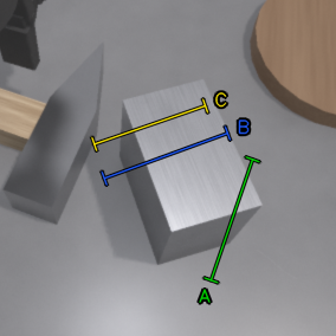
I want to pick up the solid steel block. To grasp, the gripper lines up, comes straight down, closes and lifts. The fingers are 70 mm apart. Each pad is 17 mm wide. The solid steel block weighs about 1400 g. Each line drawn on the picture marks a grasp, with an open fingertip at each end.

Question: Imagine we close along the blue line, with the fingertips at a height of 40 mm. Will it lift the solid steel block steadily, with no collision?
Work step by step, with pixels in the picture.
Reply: Open fingertips: [104, 178] and [227, 133]
Way in: clear.
The fingers overlap it by 22 mm from their tips.
Width at the pads: 42 mm
Once gripped, the pads press on it head-on.
Weight: about 1400 g
Center of mass: [179, 176], 10 mm horizontally from the middle of where it's gripped
The pads can hold that.
Answer: Yes.
